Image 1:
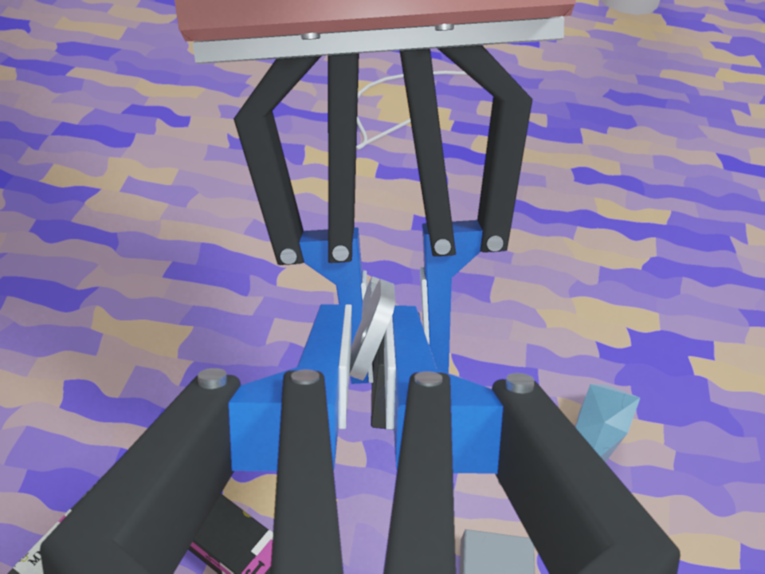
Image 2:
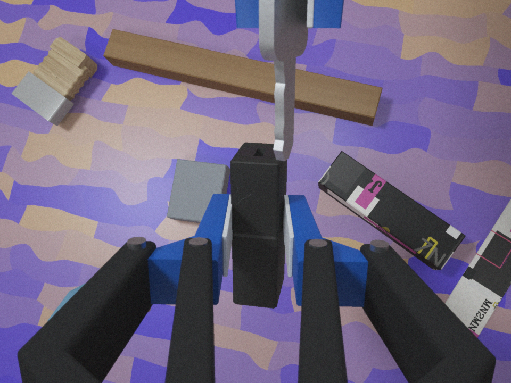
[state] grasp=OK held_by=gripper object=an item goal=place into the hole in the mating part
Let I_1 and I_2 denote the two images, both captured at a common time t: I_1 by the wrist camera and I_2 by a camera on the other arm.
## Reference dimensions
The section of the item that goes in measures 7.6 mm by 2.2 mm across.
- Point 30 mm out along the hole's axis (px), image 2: (260, 54)
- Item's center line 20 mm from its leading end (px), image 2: (284, 72)
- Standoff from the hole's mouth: 10.9 mm
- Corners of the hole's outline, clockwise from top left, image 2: (258, 148), (266, 148), (262, 156), (253, 156)
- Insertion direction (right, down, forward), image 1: [-0.01, -0.29, 0.96]
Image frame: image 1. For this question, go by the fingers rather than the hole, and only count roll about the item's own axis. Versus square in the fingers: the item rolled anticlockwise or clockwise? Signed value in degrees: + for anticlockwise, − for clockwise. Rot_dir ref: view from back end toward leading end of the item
-20.5
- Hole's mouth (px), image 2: (260, 152)
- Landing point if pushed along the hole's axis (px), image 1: (372, 273)
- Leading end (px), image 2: (282, 159)
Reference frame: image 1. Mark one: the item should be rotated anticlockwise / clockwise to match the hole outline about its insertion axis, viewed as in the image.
anticlockwise
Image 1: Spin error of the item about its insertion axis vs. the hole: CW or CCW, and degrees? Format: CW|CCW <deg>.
CW 15.4
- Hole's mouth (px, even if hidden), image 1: (399, 399)
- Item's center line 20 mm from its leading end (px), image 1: (371, 309)
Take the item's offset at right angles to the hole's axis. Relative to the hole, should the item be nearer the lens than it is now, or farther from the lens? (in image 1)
Farther
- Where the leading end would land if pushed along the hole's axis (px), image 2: (281, 201)
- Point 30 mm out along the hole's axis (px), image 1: (403, 451)
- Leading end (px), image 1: (372, 284)
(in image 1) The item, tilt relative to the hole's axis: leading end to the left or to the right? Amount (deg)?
0.0 degrees
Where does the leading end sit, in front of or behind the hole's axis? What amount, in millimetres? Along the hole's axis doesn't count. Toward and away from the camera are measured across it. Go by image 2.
38.5 mm in front
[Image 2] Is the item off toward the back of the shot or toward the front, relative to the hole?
Toward the front
